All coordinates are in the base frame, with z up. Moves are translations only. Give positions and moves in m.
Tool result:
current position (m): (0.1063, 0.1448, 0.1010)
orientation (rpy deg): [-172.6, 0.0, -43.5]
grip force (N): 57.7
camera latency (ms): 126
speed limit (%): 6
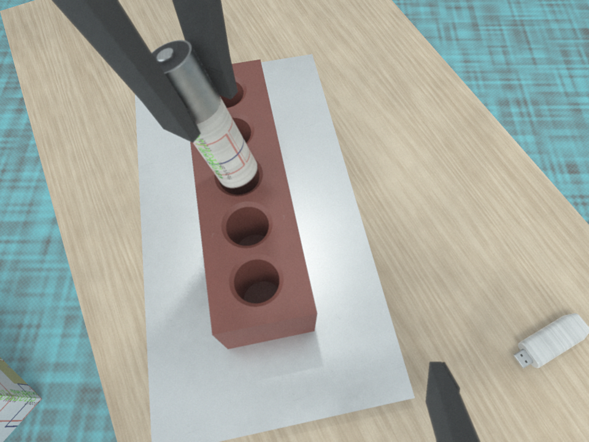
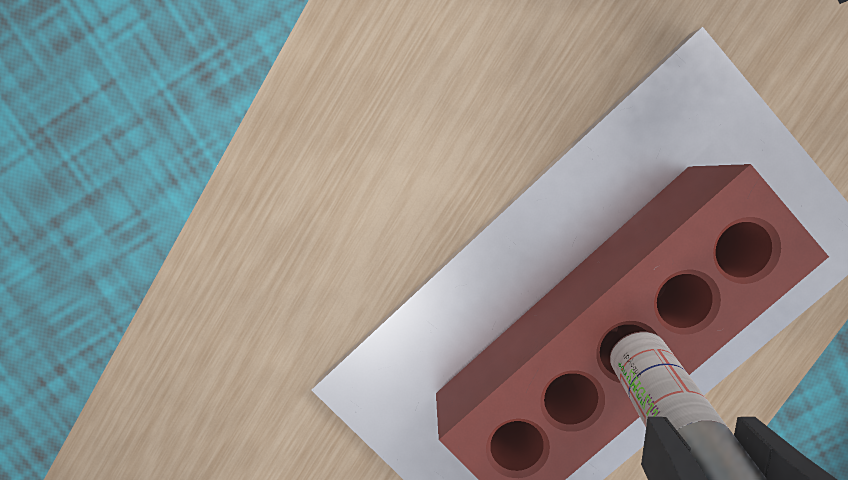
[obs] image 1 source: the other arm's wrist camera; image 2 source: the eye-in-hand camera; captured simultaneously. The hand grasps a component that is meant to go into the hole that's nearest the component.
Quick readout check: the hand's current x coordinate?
0.1063
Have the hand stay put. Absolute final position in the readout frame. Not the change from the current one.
(0.1063, 0.1448, 0.1010)
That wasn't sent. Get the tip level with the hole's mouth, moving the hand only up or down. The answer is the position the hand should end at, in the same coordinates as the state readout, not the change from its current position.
(0.1063, 0.1448, 0.0959)
